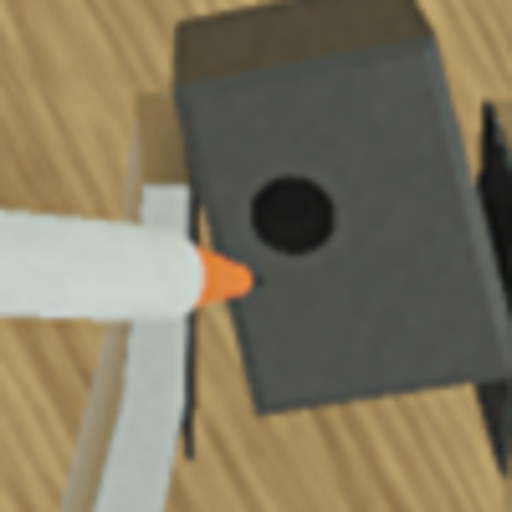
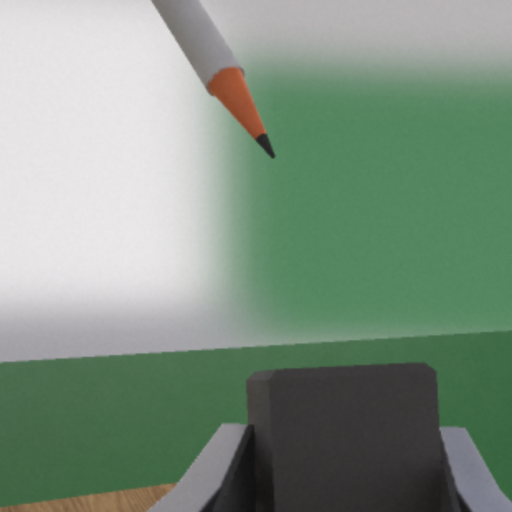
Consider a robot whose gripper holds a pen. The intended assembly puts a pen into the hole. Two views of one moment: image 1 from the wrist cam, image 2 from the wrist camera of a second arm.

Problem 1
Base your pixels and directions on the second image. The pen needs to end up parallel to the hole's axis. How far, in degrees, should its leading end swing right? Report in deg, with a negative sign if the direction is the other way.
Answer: -26
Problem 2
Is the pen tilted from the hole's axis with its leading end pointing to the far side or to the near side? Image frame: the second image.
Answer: Near side
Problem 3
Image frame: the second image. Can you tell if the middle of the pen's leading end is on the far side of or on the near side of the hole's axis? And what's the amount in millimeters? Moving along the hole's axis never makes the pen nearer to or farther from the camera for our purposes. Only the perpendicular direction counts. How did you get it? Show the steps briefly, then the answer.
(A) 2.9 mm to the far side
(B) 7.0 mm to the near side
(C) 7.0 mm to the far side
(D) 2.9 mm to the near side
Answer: The second image: leading end at [273, 157], hole at [303, 368]
The first image: leading end at [262, 281], hole at [292, 215]
Let g be the gap along the axis, d the offset away from the second image's camera, and s the offset to the right in the second image
s ≈ -3.5 mm
In the second image it looks 38.8 mm out along the axis: 1.0 g - 0.01 d = 38.8
In the first image it looks 5.6 mm out along the axis: 0.22 g - 0.97 d + 0.05 s = 5.6
Solving: g = 38.8 mm, d = 2.9 mm
Answer: A
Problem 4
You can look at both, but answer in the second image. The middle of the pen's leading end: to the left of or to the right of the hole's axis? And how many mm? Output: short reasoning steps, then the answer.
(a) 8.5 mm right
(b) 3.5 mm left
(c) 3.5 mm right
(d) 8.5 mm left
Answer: Leading end at [273, 157], hole at [303, 368]
Gap along the axis ≈ 38.8 mm
Pushed straight in, it lands at [284, 369]
Its miss has a component of 19.3 px left
Scale that way ≈ 5.59 px/mm
Offset = 19.3 / 5.59 = 3.5 mm
Answer: b
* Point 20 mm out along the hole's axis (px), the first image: [299, 262]
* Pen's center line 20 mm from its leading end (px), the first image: [149, 273]
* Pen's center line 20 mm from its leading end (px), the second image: [221, 74]
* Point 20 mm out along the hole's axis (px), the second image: [297, 257]
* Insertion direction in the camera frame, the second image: [0.05, 1.00, -0.01]
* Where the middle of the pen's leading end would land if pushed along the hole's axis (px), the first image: [255, 188]
